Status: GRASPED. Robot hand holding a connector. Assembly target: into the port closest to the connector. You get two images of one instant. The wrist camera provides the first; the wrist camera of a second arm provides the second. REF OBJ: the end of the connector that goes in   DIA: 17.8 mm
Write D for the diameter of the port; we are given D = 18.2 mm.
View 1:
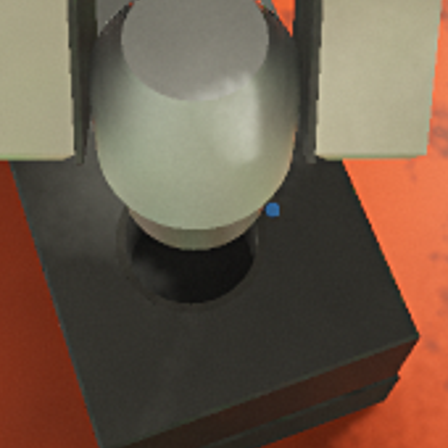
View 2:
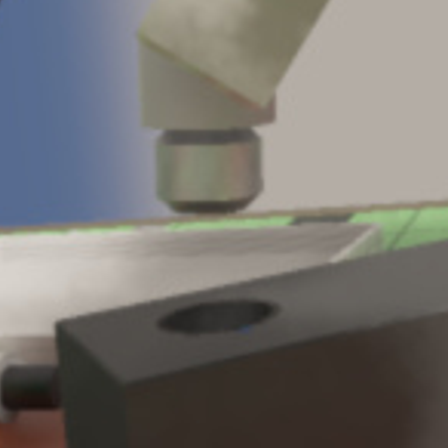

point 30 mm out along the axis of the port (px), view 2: (200, 133)
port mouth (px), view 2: (218, 315)
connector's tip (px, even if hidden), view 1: (195, 191)
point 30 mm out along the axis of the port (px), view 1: (189, 155)
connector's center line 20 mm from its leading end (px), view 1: (195, 113)
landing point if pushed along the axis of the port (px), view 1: (195, 236)
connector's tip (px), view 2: (209, 208)
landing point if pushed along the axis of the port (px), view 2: (220, 316)
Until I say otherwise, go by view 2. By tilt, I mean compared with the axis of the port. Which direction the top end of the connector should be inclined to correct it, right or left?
It should be inclined to the left.
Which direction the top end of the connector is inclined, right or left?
It is inclined to the right.
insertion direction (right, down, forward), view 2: [0.10, 0.99, -0.01]
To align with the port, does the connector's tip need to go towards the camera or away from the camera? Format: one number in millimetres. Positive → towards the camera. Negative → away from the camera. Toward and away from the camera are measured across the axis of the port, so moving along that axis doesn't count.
-0.6
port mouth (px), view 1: (191, 238)
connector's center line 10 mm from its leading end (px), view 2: (208, 147)
